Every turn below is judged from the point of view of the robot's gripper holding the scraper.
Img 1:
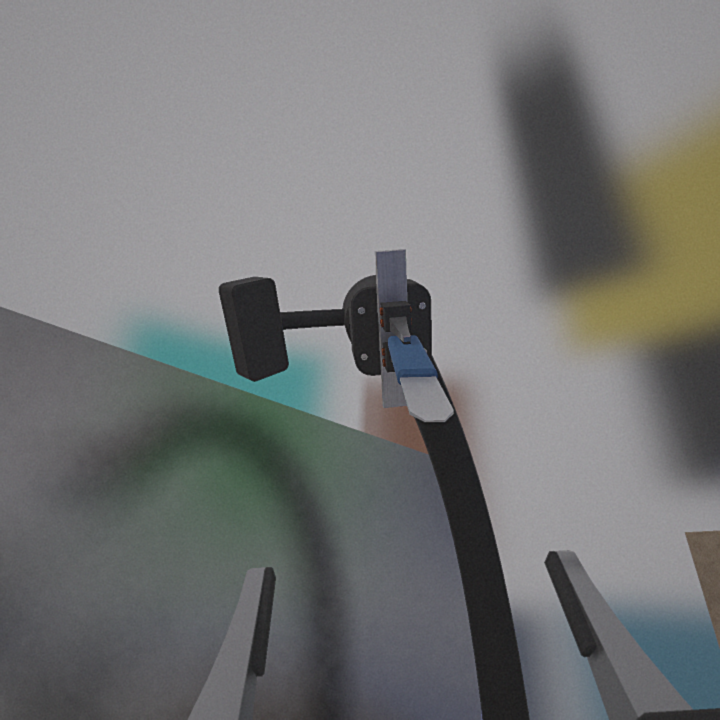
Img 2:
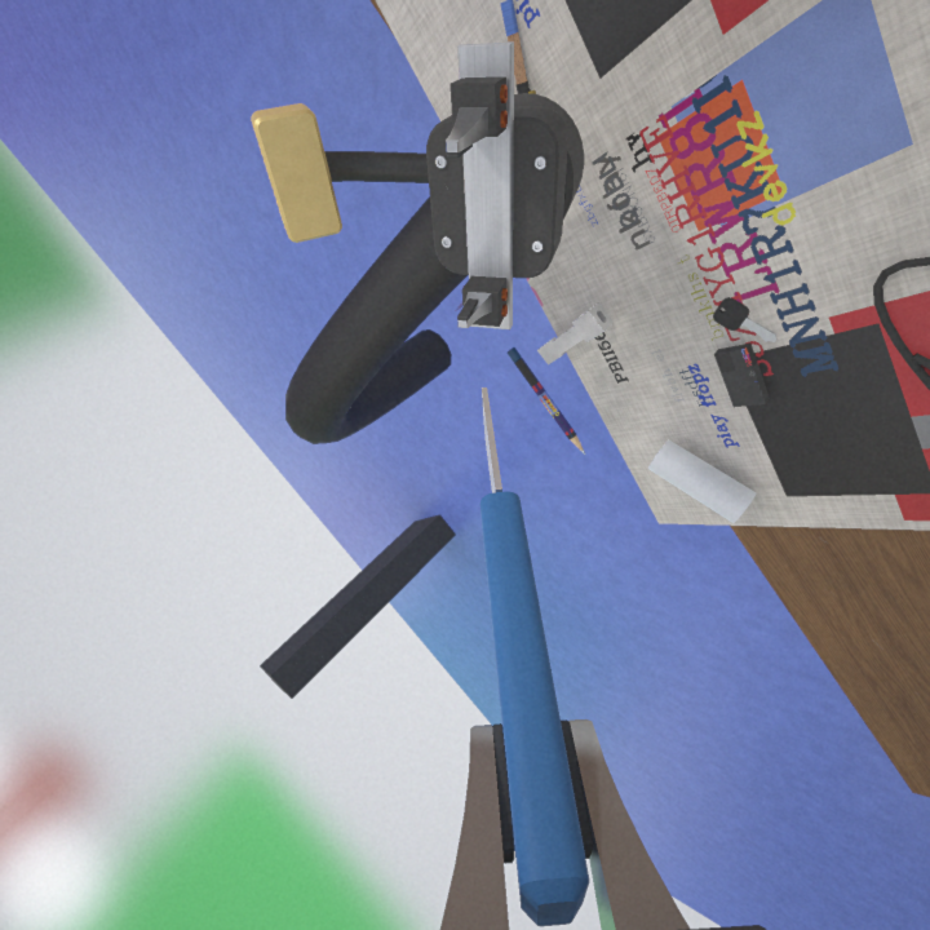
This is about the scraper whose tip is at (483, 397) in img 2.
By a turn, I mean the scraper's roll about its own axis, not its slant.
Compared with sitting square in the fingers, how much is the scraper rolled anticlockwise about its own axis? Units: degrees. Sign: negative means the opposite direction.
3
